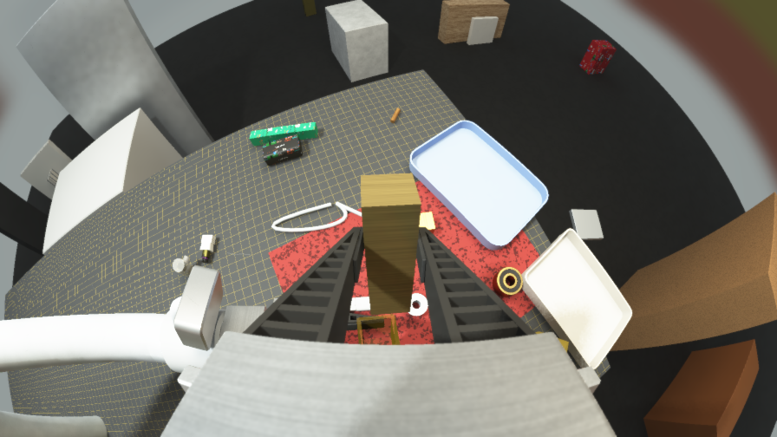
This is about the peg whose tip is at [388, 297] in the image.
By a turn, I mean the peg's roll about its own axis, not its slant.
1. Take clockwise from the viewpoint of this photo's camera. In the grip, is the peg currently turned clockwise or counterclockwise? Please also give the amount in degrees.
counterclockwise, 5°
